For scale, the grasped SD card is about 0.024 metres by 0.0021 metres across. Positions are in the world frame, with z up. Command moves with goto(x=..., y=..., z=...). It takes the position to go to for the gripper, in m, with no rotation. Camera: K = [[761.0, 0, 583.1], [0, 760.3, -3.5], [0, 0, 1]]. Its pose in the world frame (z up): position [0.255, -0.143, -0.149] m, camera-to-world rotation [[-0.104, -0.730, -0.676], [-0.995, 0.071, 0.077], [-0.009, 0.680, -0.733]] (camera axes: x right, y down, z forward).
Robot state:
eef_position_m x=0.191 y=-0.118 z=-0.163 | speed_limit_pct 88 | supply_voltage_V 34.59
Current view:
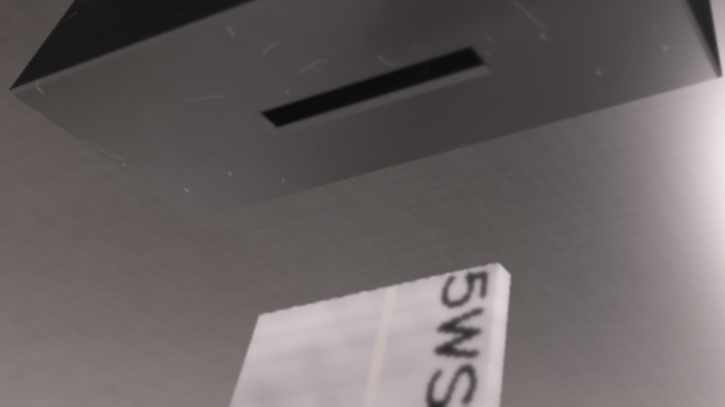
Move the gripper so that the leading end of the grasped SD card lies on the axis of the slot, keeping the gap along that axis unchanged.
goto(x=0.196, y=-0.115, z=-0.163)
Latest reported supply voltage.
34.59 V
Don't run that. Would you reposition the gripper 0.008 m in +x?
goto(x=0.199, y=-0.118, z=-0.163)
